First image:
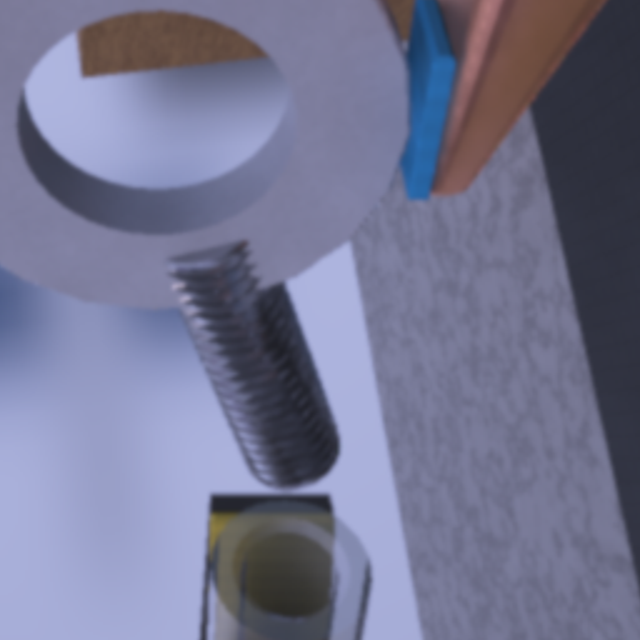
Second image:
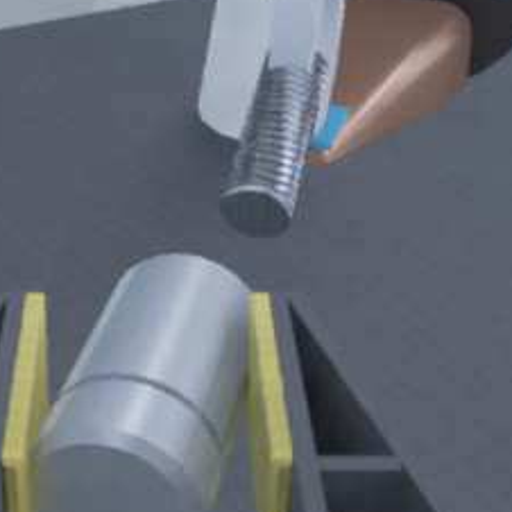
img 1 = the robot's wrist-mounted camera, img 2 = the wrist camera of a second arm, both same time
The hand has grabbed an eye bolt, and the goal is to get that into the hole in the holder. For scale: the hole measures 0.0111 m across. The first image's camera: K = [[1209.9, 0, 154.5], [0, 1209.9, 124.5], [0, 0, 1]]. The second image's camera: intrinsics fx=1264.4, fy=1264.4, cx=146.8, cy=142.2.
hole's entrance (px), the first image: [290, 568]
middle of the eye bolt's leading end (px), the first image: [293, 451]
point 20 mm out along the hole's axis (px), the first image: [302, 454]
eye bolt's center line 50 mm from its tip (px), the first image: [135, 52]
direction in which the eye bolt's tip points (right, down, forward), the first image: [0.31, 0.76, 0.57]
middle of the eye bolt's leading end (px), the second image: [255, 214]
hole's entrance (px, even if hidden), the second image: [187, 322]
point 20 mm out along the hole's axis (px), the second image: [222, 238]
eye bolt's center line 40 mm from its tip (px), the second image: [306, 28]
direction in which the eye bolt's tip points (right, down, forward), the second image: [-0.26, 0.68, -0.69]
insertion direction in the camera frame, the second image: [-0.26, 0.43, -0.87]
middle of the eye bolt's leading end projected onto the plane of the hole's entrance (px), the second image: [215, 316]
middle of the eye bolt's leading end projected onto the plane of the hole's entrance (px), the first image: [280, 594]
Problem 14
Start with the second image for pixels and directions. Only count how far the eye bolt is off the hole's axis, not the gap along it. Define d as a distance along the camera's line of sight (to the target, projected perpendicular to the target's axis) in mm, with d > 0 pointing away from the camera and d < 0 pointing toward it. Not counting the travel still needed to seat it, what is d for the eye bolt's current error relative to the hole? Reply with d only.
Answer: -2.4
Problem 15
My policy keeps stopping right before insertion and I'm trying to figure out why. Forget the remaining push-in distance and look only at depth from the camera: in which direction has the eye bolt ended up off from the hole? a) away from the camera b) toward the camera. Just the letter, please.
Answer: b
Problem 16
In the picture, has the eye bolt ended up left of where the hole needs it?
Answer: No
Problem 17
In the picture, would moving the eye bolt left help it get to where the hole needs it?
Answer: Yes
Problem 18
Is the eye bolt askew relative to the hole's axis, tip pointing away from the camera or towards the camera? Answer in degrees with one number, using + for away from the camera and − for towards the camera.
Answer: 17
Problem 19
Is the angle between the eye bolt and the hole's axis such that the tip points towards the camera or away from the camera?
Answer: away
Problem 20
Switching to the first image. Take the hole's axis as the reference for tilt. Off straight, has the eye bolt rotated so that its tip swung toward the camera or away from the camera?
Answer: Away from the camera
